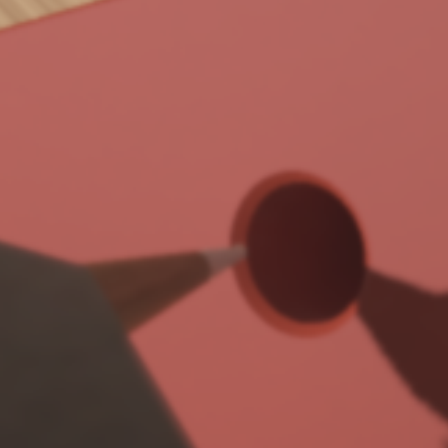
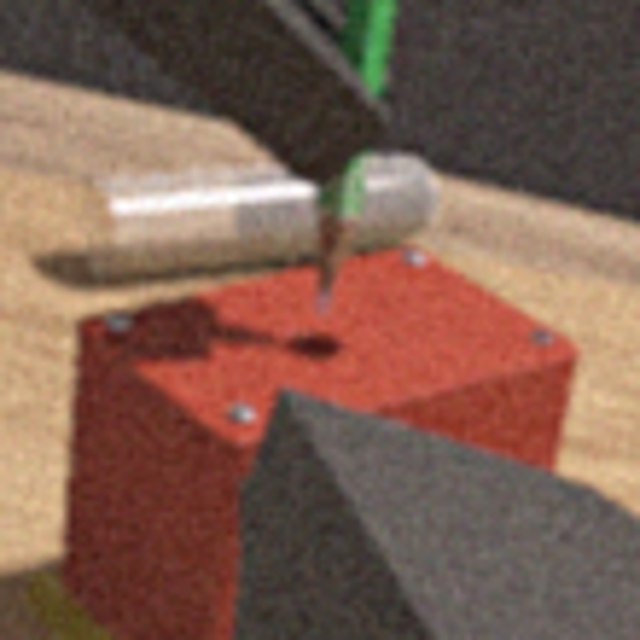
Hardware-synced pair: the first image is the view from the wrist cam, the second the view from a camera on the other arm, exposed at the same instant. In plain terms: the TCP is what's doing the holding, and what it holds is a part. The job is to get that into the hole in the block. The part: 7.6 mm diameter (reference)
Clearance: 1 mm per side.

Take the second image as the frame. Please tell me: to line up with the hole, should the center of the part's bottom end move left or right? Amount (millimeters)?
left, 1.0 mm
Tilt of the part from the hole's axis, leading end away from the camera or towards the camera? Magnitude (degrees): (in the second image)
towards, 12°
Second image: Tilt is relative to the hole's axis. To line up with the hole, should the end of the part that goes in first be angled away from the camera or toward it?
away
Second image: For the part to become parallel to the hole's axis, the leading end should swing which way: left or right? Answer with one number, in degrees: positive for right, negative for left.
1
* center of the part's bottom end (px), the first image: (242, 251)
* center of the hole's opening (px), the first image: (297, 253)
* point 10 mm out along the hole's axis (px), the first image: (205, 268)
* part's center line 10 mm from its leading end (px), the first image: (133, 291)
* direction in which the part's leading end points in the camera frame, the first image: [0.79, -0.16, 0.60]
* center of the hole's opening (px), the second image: (310, 343)
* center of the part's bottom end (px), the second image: (321, 316)
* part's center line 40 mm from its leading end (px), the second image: (359, 63)
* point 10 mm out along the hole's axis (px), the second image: (318, 285)
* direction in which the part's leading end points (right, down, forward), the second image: [-0.14, 0.93, 0.33]
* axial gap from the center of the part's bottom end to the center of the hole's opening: 4.9 mm
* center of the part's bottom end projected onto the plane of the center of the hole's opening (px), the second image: (317, 344)
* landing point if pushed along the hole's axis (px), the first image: (286, 245)
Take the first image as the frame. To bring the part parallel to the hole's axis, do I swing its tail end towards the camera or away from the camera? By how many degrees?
towards, 9°
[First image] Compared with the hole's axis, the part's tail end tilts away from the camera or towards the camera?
away
